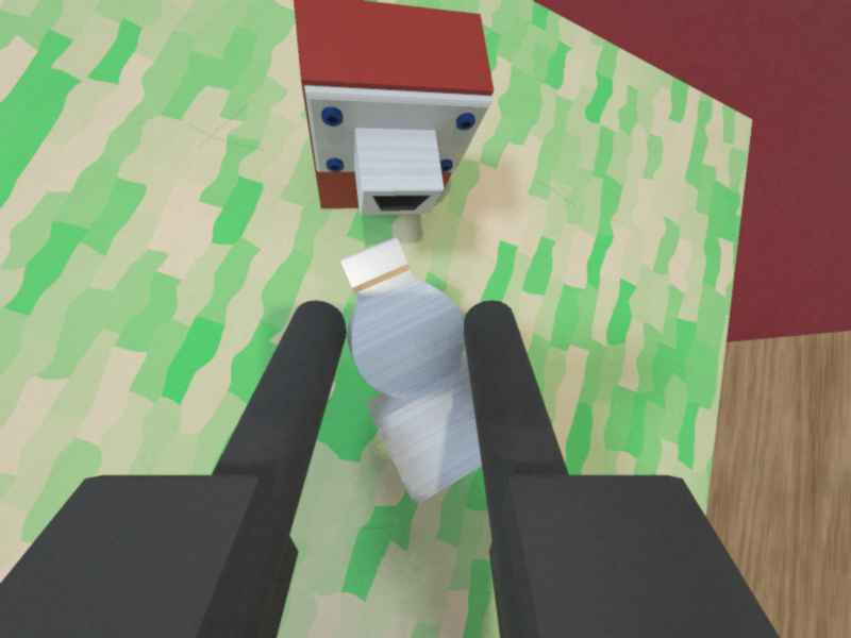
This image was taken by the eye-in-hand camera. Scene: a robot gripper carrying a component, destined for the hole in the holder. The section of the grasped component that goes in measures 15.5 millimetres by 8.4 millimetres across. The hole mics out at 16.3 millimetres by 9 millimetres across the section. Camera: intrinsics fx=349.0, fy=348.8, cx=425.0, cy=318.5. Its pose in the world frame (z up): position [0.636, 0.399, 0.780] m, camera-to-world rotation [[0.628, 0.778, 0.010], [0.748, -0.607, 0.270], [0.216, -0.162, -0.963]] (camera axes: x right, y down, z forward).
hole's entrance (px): (400, 203)
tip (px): (366, 249)
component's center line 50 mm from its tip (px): (437, 411)
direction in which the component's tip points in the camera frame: [-0.38, -0.90, -0.20]
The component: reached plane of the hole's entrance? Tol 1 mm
no
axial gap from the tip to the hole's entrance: 0.0135 m
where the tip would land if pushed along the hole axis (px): (361, 201)
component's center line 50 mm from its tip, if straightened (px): (389, 446)
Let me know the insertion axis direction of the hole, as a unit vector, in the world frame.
[-0.85, 0.53, 0.00]
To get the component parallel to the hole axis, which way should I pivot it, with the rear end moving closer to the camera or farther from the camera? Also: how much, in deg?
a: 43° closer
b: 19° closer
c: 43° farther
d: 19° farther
b
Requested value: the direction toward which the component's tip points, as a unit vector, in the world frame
[-0.94, 0.21, 0.26]
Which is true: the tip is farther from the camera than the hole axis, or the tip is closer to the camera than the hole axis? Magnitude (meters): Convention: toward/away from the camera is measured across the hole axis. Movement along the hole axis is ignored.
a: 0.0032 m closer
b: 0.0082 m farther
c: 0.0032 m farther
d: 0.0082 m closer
a
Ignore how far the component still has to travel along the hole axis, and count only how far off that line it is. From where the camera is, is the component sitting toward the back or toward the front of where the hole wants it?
front
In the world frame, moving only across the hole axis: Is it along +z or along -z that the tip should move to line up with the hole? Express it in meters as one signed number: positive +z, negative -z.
-0.0016
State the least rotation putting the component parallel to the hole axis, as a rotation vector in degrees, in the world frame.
[-8, -13, -19]
